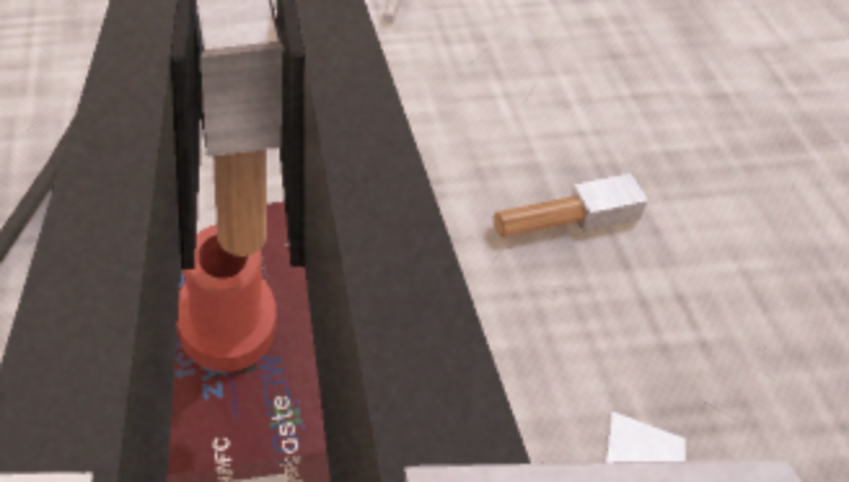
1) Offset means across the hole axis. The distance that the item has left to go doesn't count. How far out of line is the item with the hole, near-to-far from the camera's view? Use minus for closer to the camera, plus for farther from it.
-1.3 mm
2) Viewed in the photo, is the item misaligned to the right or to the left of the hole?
Right
